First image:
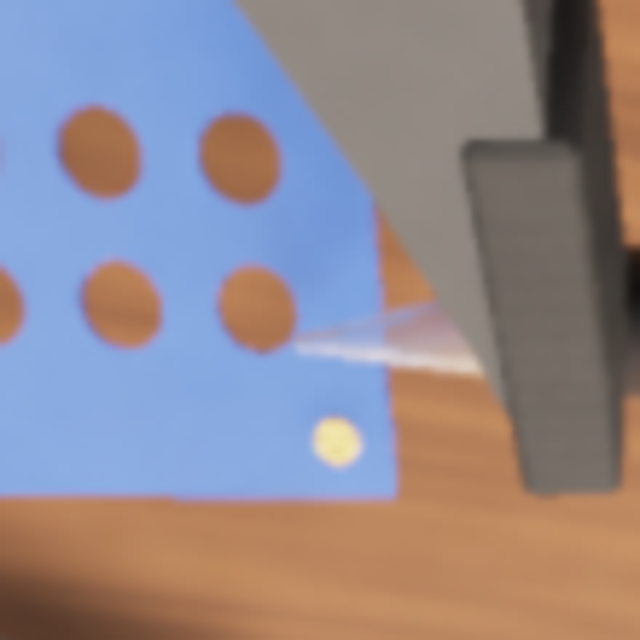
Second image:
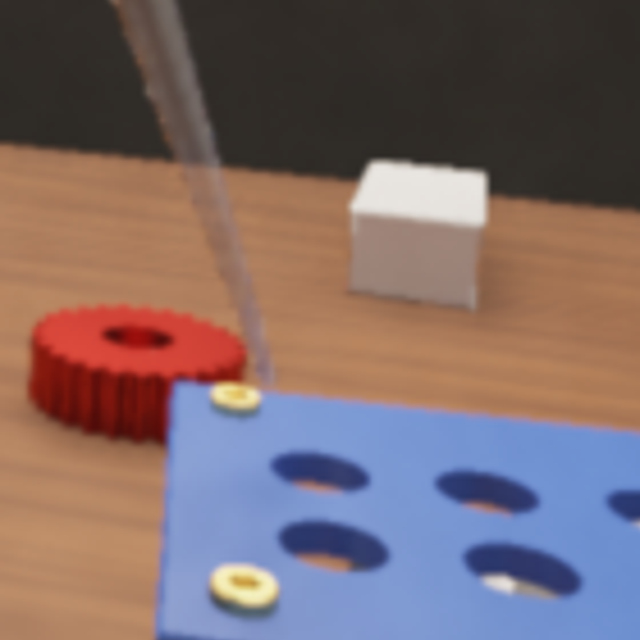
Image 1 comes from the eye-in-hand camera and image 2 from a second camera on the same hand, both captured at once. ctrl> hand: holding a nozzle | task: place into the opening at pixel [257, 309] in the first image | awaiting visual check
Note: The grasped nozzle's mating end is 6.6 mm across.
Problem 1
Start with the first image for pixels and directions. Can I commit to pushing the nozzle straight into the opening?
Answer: Not yet. Tilt the nozzle's tail end 21° to the left and 3° toward the bottom of the picture, pivoting on its tip. Shift the nozzle 4.1 mm to the left and 2.7 mm toward the top of the picture. Then slide it straight in.
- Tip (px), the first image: (300, 342)
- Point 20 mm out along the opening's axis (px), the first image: (237, 314)
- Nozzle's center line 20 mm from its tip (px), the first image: (369, 339)
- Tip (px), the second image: (270, 382)
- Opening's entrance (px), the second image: (319, 471)
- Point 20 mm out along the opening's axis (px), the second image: (339, 229)
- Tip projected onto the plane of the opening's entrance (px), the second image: (264, 452)
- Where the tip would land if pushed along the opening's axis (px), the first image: (304, 340)
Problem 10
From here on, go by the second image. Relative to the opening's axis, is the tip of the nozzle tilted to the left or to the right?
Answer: Right
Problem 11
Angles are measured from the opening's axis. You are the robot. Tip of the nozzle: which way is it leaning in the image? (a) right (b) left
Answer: a
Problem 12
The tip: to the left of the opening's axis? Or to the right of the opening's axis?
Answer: Left
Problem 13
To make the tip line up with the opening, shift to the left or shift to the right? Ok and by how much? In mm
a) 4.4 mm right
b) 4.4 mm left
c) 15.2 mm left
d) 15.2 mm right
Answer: a
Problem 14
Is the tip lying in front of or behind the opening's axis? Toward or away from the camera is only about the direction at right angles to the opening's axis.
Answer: Behind
